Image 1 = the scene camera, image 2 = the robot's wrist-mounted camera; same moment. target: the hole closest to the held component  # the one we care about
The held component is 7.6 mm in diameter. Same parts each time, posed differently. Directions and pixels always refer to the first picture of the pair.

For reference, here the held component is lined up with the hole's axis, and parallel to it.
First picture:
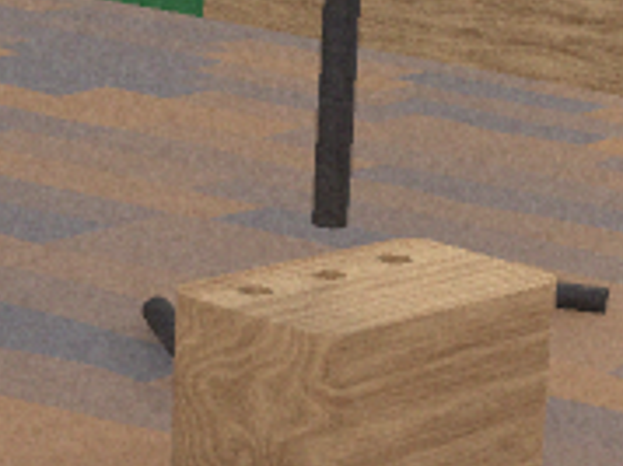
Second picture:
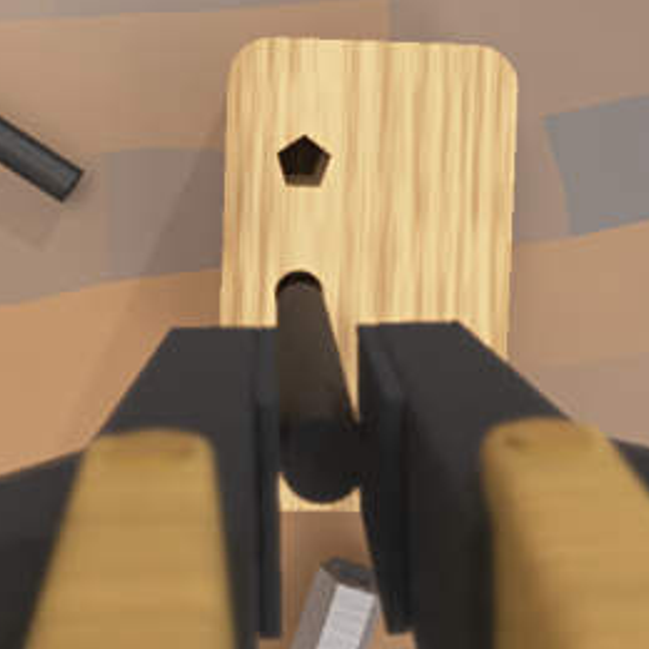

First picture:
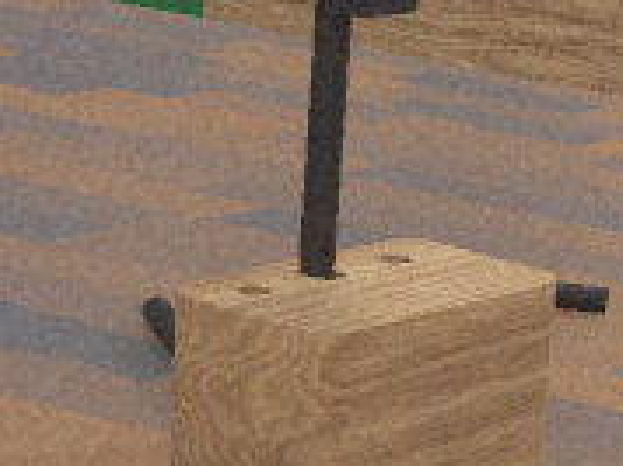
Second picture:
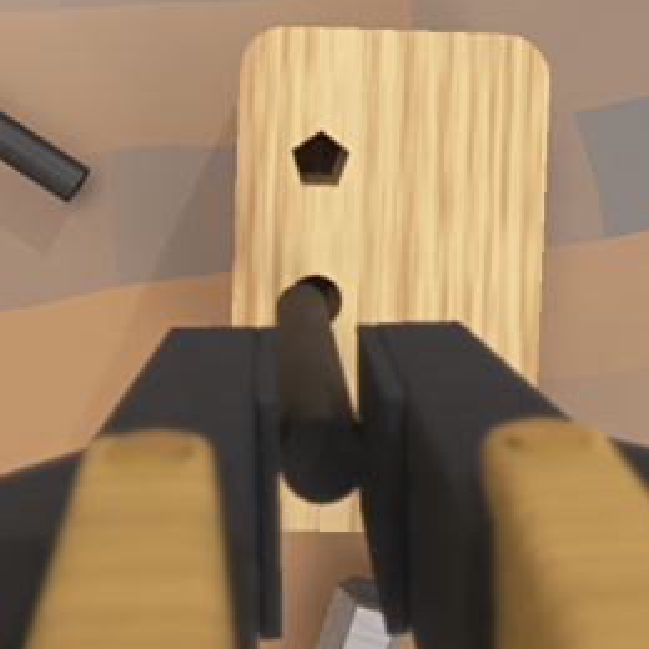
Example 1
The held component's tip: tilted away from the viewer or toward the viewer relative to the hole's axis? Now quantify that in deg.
away, 1°
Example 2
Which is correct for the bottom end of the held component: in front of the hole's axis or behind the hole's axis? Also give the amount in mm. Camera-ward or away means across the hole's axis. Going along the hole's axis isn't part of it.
behind, 0.7 mm
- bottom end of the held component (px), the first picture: (316, 271)
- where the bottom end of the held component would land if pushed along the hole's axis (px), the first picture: (316, 272)
